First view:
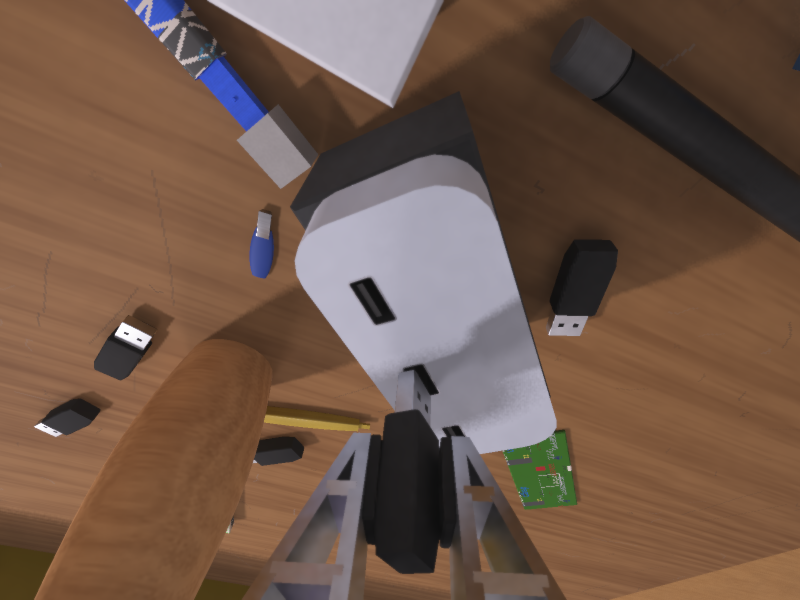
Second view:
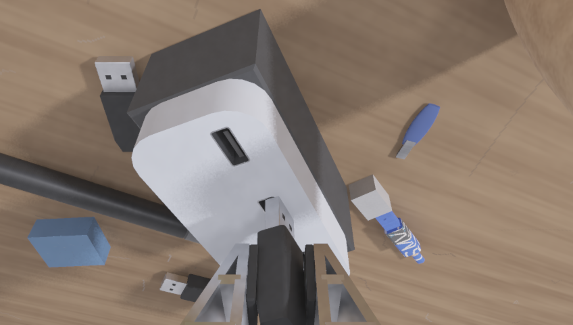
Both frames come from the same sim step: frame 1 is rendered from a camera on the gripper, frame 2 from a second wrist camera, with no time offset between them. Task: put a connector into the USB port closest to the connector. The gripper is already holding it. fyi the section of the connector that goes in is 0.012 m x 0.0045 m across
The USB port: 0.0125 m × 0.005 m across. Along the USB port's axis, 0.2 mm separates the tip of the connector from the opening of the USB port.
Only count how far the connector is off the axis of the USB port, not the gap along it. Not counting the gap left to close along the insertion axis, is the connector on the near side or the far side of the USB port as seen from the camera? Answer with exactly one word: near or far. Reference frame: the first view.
far
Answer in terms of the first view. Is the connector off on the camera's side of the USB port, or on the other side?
the other side
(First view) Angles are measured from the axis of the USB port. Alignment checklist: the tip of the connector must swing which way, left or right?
left
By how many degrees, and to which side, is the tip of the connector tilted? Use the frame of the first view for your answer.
2° to the right
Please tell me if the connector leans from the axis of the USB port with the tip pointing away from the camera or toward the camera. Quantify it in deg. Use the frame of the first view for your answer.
1° toward
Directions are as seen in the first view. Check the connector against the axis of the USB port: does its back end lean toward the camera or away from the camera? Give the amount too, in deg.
1° away
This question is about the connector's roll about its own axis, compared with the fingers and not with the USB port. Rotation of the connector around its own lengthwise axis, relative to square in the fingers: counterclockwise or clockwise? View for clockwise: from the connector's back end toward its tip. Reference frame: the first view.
Counterclockwise
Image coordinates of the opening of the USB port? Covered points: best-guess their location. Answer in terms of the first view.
(421, 381)
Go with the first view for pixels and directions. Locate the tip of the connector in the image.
(415, 384)
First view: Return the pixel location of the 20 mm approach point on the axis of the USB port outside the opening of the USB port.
(421, 457)
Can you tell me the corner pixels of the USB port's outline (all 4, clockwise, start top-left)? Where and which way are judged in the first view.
(403, 368), (422, 363), (439, 393), (421, 397)
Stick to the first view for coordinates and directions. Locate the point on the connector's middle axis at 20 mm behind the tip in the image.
(411, 460)
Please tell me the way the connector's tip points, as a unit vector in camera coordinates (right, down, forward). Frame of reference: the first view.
[0.07, -0.65, 0.75]
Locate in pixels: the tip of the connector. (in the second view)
(279, 209)
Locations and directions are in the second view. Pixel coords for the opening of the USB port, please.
(274, 212)
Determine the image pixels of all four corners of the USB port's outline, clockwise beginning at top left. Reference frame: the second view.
(257, 201), (273, 197), (289, 222), (274, 226)
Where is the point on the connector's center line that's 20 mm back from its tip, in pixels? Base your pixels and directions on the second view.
(281, 265)
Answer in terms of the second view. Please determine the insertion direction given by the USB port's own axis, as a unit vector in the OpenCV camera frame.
[0.00, -0.68, 0.73]
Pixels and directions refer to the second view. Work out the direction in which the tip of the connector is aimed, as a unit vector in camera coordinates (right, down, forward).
[-0.03, -0.67, 0.74]
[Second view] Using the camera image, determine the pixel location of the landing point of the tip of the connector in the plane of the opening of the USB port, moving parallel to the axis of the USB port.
(279, 209)
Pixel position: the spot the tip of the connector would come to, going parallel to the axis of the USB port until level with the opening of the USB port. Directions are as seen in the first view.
(415, 384)
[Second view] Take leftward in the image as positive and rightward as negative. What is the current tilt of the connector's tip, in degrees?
2°
